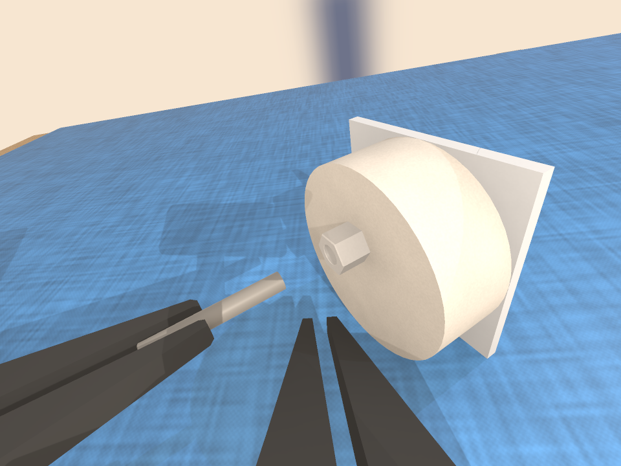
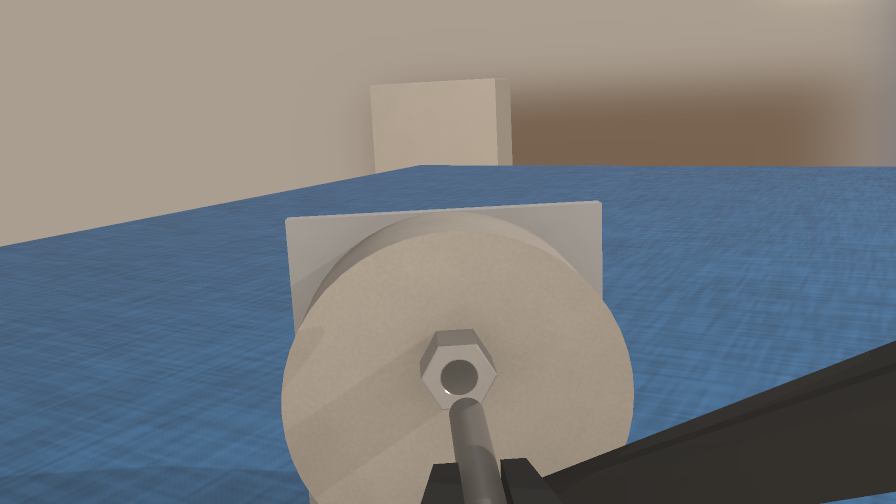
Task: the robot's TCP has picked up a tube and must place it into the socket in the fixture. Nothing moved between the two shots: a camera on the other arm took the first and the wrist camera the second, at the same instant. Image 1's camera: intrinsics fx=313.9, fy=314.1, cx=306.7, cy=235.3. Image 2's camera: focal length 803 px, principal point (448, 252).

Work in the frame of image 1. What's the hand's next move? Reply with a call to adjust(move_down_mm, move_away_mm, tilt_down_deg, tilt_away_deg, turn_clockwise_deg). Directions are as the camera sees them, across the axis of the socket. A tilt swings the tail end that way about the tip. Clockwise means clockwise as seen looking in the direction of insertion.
adjust(0.1, 0.1, 0, 0, 0)
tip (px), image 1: (281, 280)
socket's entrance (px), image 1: (330, 255)
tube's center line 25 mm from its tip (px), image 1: (212, 316)
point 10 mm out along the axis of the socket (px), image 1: (306, 267)
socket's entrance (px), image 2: (459, 377)
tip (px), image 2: (466, 414)
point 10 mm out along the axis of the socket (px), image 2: (462, 394)
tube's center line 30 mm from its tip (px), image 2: (481, 490)
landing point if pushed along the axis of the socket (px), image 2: (459, 377)
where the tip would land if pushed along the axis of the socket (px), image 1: (330, 254)
